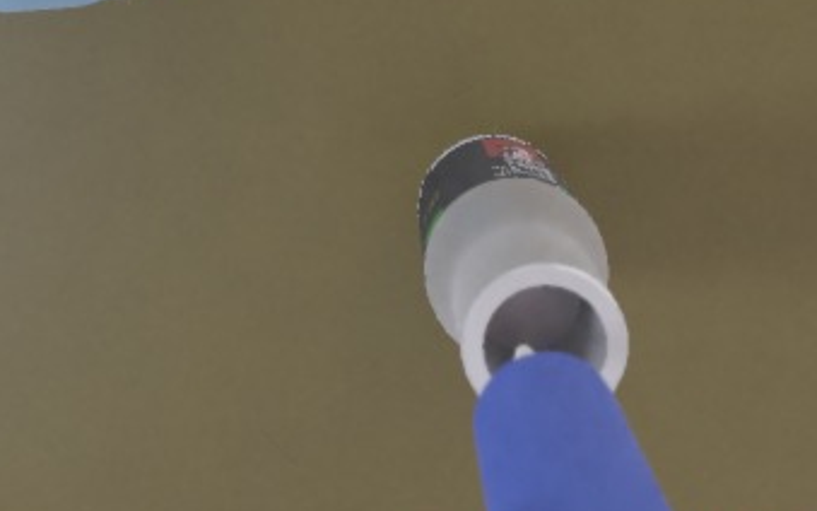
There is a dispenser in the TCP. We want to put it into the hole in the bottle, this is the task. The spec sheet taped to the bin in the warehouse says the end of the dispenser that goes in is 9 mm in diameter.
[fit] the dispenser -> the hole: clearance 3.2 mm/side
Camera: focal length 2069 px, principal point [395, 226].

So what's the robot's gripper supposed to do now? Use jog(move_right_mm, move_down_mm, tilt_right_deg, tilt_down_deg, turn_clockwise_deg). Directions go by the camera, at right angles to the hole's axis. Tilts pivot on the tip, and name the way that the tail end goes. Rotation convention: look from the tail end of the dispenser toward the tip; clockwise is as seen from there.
jog(2.7, -0.4, 0, 0, 0)
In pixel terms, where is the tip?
[523, 352]
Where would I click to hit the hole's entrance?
[545, 346]
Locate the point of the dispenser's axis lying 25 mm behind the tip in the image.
[537, 395]
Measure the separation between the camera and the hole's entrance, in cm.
25.5 cm
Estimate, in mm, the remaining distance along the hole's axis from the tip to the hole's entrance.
Unclear when looking along the axis: roughly 0 to 7 mm. A side view would settle it.
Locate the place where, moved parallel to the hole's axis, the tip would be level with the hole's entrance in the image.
[522, 350]
